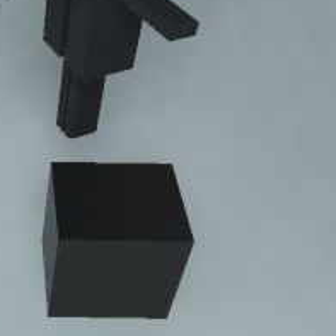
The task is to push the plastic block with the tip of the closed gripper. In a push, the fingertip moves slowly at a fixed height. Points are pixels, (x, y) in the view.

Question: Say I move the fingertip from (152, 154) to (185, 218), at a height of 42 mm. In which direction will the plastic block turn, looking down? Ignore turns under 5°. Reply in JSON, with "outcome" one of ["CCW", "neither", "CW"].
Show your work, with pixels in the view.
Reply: In the view, it goes mostly down.
The center of mass is at (109, 240). Projected to the push's height, it's at (115, 214).
The push's line passes right of the center of mass.
Pushing down, right of the center of mass, turns it clockwise.
Answer: {"outcome": "CW"}
